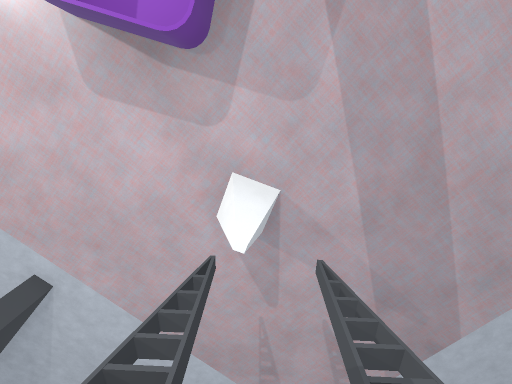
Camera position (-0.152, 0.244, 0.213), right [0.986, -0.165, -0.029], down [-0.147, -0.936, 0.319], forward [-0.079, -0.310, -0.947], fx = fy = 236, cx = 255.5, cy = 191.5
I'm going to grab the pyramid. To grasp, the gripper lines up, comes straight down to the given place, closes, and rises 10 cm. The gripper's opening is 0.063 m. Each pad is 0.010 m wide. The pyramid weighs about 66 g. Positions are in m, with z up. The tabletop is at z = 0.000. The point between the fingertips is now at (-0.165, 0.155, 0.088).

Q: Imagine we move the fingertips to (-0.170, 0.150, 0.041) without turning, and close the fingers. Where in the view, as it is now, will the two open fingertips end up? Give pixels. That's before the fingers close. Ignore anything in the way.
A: (221, 233) and (297, 236)

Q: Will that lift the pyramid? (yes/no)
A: yes

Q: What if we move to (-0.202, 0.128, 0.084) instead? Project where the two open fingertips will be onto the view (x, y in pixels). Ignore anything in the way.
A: (172, 298) and (264, 302)

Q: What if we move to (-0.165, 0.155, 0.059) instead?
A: (223, 239) and (307, 242)

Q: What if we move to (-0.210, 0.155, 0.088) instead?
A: (146, 271) and (244, 275)

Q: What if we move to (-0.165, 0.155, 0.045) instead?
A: (225, 229) and (304, 232)

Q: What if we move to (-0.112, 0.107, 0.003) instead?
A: (292, 245) and (355, 247)

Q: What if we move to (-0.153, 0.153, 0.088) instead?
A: (233, 262) and (334, 266)

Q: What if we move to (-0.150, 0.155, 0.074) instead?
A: (240, 246) and (333, 250)

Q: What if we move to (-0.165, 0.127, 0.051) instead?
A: (231, 263) and (309, 266)
